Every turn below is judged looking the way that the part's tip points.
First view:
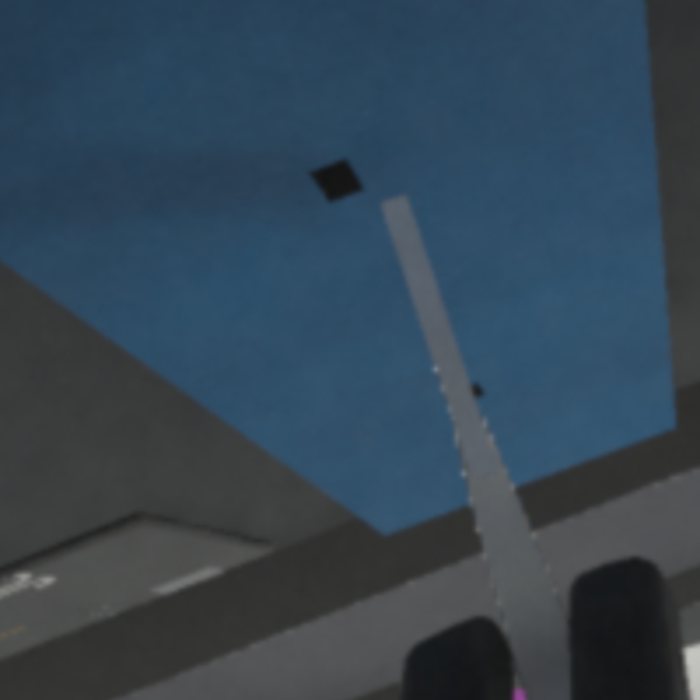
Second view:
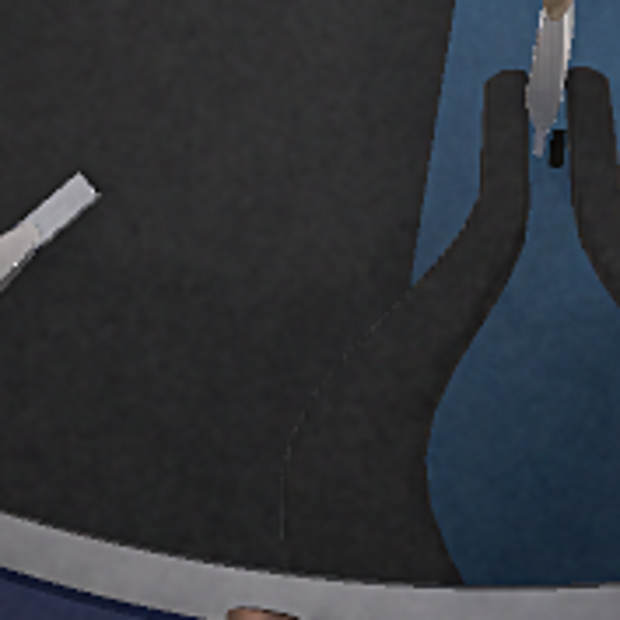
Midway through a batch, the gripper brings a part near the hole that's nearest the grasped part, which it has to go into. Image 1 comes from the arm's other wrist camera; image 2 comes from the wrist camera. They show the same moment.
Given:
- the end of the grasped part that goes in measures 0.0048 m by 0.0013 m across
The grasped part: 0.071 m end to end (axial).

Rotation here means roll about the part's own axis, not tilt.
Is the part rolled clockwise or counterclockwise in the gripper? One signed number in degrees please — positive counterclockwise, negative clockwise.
-11.5
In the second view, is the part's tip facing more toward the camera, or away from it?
away
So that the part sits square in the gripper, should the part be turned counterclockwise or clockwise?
counterclockwise
